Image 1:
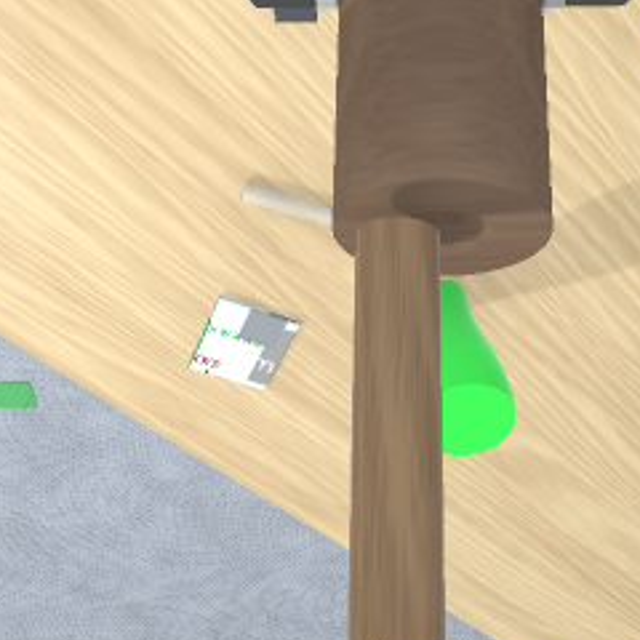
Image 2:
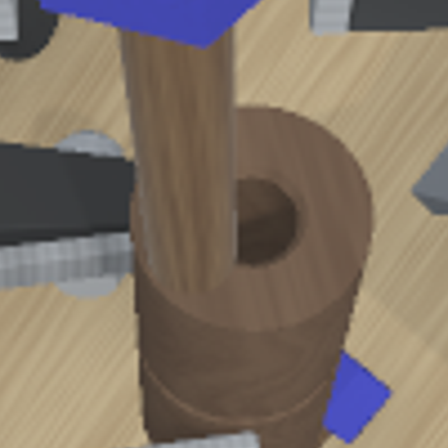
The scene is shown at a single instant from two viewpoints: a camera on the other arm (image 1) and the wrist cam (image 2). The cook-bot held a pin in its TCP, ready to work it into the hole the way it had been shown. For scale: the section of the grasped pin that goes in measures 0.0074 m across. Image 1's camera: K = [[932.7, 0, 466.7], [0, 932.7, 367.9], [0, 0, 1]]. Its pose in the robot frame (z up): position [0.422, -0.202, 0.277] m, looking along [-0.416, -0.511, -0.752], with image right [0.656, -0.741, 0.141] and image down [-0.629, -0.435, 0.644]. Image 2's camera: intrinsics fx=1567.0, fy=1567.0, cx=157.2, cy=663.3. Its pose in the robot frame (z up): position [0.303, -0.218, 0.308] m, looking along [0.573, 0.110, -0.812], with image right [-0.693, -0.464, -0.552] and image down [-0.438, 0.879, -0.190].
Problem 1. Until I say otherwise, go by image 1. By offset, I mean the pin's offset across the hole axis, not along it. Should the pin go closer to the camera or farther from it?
Farther
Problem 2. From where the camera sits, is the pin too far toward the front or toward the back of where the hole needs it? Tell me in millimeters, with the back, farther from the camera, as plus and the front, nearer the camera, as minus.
-5.8 mm
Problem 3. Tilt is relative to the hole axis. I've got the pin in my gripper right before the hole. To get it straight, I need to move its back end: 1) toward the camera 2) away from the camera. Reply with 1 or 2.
2
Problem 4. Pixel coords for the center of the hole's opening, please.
[443, 233]
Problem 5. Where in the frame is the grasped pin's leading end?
[397, 237]
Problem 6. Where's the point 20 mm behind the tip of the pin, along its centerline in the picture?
[397, 459]
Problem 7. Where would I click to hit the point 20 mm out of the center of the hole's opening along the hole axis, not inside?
[444, 439]
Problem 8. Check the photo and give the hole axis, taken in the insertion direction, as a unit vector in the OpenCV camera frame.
[-0.02, -0.95, 0.30]
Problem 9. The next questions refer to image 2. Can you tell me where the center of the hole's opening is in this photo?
[251, 216]
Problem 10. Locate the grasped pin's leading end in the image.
[192, 252]
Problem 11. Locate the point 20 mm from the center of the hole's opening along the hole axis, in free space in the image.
[264, 85]
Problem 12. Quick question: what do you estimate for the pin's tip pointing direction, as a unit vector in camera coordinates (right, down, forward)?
[0.05, 0.20, 0.98]
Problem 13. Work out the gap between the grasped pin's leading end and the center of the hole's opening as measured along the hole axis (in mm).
3.2
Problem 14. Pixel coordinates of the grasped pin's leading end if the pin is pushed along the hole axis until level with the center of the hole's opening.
[191, 269]
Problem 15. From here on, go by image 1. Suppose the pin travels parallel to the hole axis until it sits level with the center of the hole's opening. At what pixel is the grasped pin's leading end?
[398, 204]
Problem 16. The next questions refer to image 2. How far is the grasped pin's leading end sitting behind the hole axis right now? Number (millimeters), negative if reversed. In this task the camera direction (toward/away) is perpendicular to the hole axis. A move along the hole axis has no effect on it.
-5.2
